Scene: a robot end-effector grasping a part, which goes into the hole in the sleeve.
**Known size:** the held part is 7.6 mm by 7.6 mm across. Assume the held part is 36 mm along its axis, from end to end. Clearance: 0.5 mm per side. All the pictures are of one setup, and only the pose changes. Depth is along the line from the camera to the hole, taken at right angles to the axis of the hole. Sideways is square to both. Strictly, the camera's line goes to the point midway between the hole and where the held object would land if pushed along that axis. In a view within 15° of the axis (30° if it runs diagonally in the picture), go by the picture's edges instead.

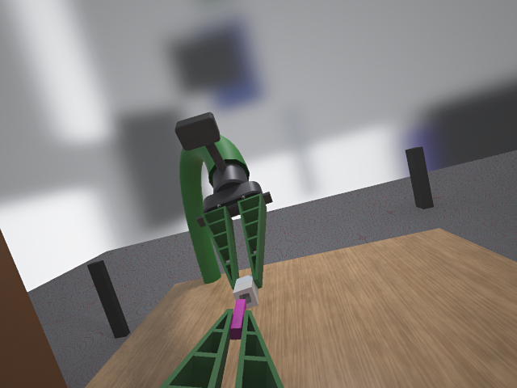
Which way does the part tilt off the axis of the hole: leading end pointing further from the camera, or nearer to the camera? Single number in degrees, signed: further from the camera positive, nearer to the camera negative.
-1

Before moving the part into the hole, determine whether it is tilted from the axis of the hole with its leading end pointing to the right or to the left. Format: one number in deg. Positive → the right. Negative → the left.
0
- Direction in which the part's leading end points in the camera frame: [0.02, -0.05, 1.00]

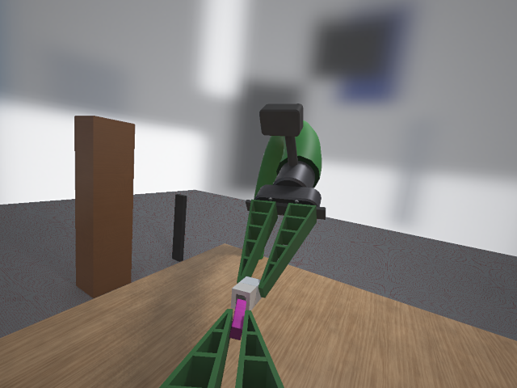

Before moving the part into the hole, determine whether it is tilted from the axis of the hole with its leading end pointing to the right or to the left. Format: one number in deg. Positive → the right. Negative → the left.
-16
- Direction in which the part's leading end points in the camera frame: [0.01, -0.03, 1.00]

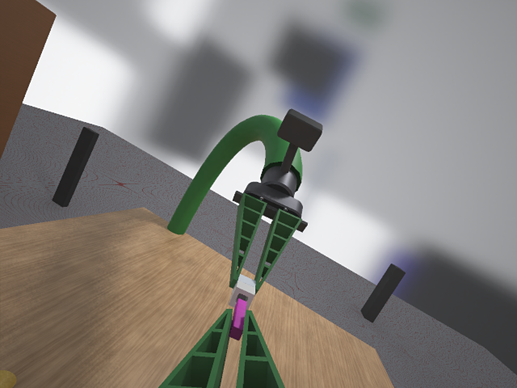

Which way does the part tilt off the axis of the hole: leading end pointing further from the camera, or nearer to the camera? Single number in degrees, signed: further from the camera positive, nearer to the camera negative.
0

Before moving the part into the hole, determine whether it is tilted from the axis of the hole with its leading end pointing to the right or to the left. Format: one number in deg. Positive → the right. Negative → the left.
0
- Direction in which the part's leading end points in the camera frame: [0.01, -0.03, 1.00]

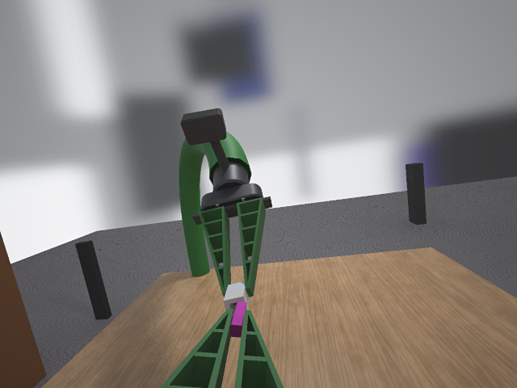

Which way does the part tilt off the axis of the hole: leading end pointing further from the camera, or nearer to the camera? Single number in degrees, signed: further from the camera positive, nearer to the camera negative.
6

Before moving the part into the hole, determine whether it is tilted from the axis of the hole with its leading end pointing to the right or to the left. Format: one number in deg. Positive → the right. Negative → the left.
2
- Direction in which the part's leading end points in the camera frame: [0.03, 0.07, 1.00]

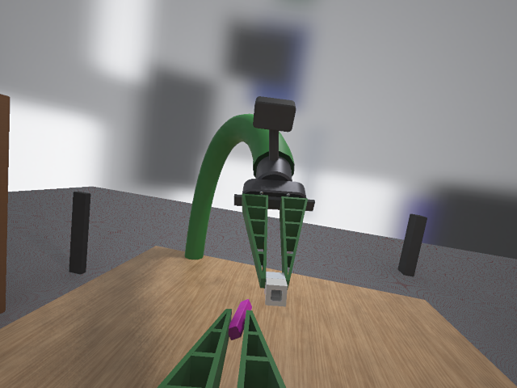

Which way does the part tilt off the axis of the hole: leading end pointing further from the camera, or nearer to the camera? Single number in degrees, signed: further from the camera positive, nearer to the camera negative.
0

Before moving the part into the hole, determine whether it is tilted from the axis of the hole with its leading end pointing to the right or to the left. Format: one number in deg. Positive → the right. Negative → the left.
9
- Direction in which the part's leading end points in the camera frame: [0.17, -0.02, 0.99]

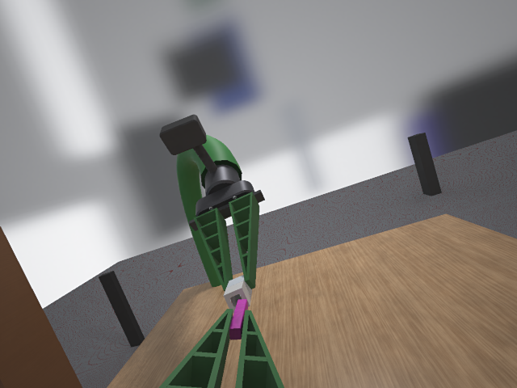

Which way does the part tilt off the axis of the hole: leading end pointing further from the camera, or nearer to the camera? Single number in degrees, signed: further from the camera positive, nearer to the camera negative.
-1

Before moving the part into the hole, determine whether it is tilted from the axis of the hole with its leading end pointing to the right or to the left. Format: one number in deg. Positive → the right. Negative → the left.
2
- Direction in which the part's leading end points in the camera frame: [0.07, -0.05, 1.00]
